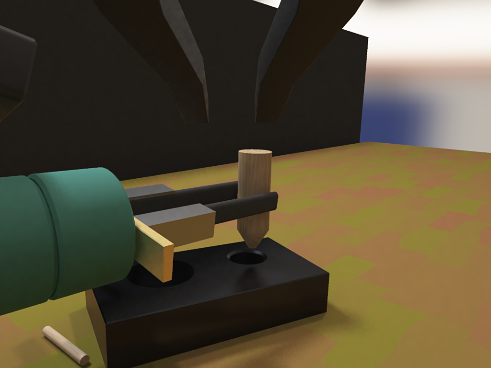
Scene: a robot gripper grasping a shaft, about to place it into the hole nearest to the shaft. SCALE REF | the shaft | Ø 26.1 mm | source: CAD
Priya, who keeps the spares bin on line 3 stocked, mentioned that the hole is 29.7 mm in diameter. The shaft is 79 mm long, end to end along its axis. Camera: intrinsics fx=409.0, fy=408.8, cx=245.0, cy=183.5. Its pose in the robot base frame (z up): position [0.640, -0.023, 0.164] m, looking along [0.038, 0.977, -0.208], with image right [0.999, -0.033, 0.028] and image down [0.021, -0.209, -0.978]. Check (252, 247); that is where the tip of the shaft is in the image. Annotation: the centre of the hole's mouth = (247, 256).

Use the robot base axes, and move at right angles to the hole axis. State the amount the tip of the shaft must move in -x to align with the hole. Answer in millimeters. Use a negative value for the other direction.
3.8
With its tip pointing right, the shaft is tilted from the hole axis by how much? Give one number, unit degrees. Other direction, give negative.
0.2
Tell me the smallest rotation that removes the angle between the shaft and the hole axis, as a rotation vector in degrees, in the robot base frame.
[0, 0, 0]
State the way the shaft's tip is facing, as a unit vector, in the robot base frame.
[0.00, 0.00, -1.00]
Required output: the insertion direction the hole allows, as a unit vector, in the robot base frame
[0.00, 0.00, -1.00]
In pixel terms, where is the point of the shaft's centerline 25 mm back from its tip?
(253, 217)
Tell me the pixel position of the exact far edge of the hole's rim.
(247, 250)
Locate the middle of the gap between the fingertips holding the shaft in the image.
(260, 194)
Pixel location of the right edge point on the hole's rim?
(264, 257)
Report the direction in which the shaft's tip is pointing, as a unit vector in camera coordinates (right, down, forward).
[-0.03, 0.98, 0.20]
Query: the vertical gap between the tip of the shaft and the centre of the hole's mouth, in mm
10.1 mm
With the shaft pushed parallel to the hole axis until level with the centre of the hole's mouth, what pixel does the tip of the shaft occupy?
(252, 258)
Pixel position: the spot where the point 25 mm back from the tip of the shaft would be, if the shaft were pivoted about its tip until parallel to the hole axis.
(253, 217)
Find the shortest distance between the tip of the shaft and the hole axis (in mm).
5.7 mm
